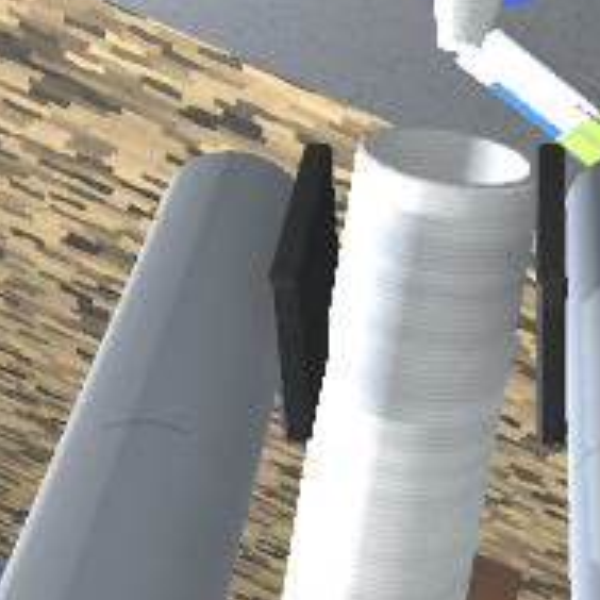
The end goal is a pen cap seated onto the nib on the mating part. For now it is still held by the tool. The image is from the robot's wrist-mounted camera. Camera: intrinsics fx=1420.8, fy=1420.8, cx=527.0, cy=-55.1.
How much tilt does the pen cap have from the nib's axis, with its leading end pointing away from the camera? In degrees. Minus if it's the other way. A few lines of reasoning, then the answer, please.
If it were straight, the pen cap would be seen about 81° from end-on
It's seen about 107° from end-on
Its tail end leans 107 - 81 = 26° away from the camera, so its leading end points toward the camera
Answer: -26
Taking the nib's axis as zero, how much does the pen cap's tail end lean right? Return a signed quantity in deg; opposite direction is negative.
-1
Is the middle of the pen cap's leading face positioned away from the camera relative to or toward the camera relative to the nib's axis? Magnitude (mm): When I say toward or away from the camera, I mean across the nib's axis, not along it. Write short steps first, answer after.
Leading end at (452, 155), nib at (459, 47)
Gap along the axis ≈ 7.9 mm
Pushed straight on, it lands at (467, 65)
Its miss has a component of 16.7 px away from the camera
Scale that way ≈ 2.58 px/mm
Offset = 16.7 / 2.58 = 6.5 mm
Answer: 6.5 mm away
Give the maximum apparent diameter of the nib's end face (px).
43
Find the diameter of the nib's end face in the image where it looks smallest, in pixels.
10
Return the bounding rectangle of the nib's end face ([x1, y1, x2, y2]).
[438, 41, 480, 53]
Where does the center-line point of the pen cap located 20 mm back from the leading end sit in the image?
(414, 371)
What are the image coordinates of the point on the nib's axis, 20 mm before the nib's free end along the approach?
(418, 291)
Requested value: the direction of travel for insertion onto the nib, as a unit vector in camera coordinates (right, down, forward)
[0.15, -0.94, 0.30]
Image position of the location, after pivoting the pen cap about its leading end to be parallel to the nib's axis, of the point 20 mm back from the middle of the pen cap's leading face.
(412, 396)
